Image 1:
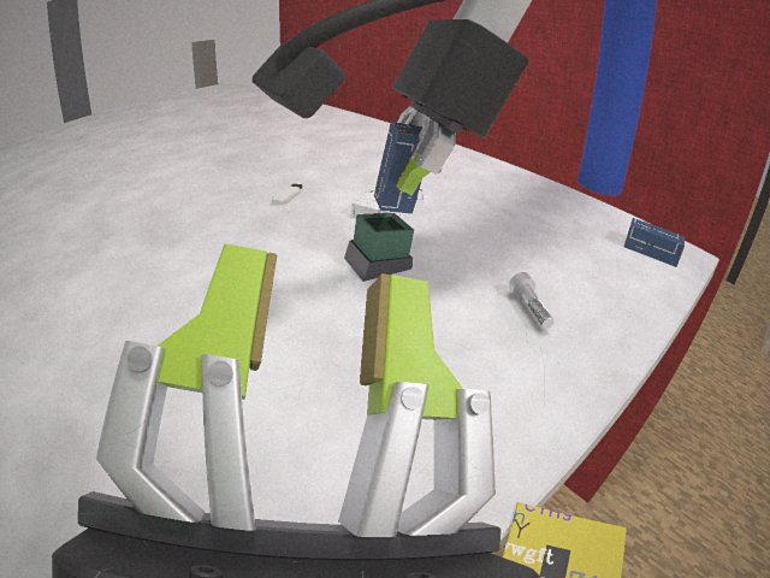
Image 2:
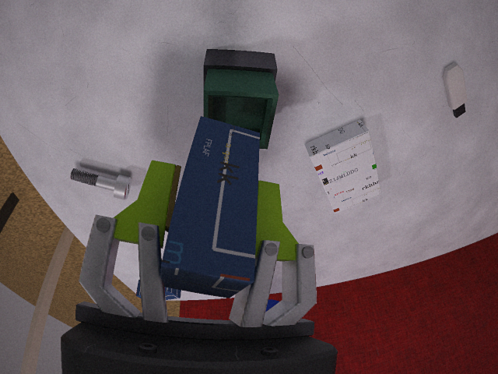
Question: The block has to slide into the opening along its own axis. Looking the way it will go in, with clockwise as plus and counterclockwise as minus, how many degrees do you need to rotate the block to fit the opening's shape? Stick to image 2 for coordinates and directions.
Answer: -13.3°
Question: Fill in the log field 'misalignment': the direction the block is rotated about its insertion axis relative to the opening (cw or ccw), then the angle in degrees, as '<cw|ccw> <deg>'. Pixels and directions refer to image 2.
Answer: cw 13.3
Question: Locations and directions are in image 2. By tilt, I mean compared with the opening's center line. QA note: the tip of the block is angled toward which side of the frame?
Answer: Right
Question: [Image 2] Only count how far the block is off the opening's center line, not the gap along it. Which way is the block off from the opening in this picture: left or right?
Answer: left
